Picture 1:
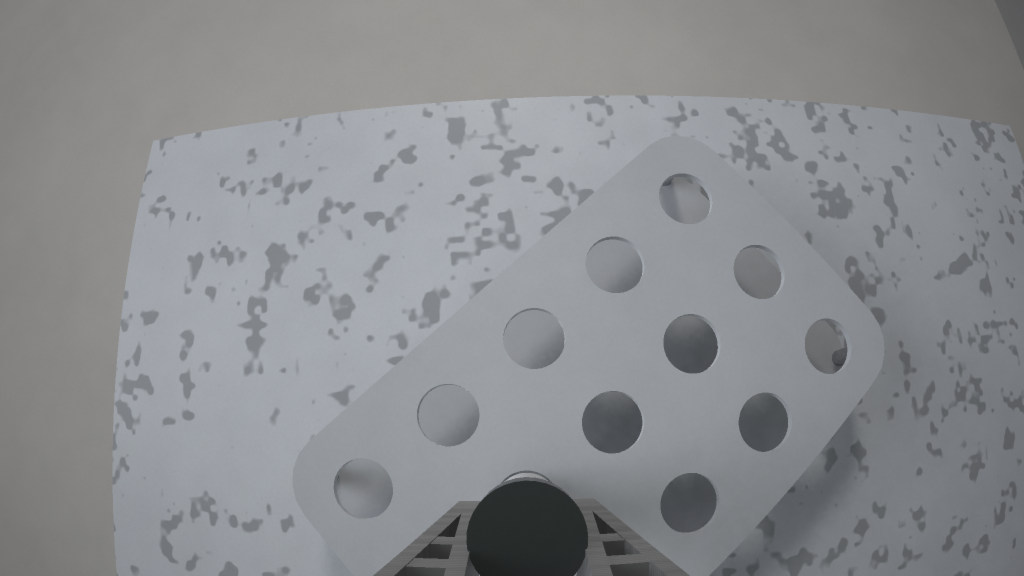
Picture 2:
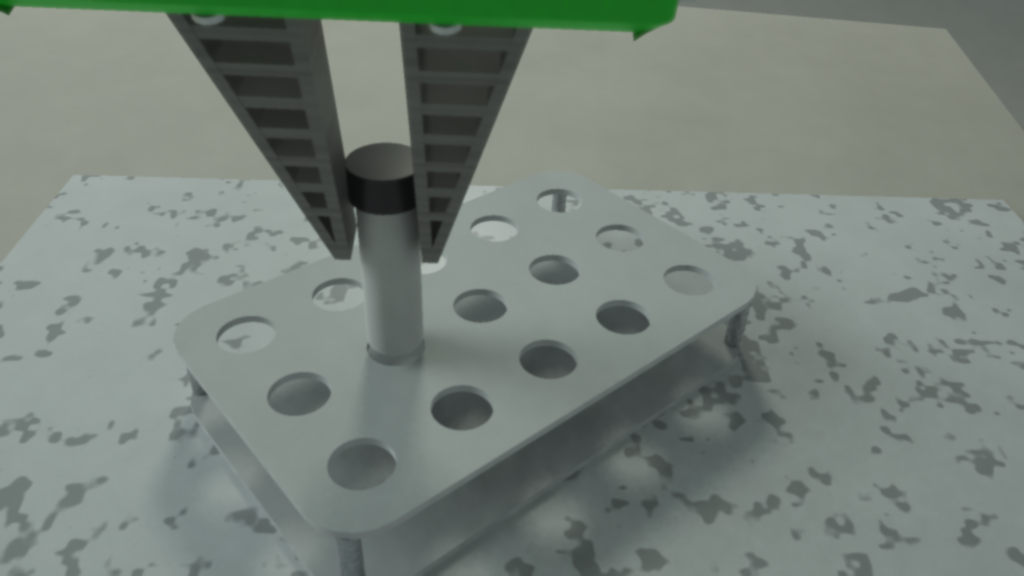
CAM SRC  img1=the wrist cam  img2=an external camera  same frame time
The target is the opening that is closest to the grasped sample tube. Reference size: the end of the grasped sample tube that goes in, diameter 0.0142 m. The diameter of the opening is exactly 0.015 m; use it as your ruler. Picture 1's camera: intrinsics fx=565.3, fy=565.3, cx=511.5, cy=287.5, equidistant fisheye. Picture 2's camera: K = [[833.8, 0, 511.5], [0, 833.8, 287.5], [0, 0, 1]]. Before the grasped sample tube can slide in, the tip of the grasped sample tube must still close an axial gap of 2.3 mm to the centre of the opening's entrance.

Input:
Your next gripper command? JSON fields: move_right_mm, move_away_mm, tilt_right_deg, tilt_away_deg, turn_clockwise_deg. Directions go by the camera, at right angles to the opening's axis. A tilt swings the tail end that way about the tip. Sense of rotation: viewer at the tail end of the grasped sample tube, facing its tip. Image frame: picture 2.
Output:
{"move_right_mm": 0.0, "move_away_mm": 0.0, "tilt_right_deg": 0, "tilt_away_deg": 0, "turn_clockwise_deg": 0}
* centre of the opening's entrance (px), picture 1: (526, 502)
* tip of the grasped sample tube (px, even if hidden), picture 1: (526, 502)
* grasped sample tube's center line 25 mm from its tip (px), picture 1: (526, 516)
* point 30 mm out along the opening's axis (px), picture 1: (526, 518)
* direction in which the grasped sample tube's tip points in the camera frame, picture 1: [0.02, 0.27, 0.96]
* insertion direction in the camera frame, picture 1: [0.02, 0.27, 0.96]
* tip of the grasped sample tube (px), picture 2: (395, 339)
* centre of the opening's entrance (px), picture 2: (396, 346)
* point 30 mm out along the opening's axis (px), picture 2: (390, 249)
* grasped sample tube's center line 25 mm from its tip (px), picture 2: (390, 259)
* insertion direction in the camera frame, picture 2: [-0.04, 0.80, 0.60]
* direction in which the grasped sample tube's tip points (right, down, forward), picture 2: [-0.04, 0.80, 0.60]
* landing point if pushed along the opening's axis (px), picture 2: (396, 346)
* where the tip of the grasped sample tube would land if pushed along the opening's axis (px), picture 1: (526, 501)

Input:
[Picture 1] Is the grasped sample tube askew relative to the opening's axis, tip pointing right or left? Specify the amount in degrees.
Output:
0 degrees
